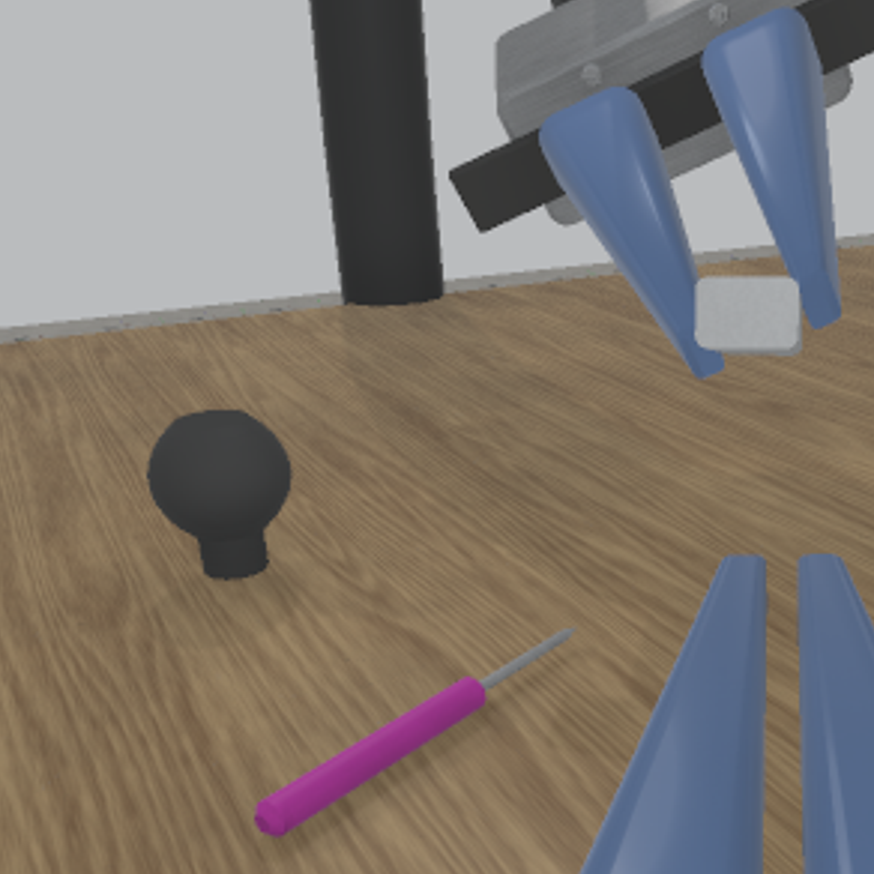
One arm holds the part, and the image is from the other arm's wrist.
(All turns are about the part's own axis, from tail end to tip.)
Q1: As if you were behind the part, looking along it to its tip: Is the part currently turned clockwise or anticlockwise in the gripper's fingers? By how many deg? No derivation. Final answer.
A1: anticlockwise, 24 degrees
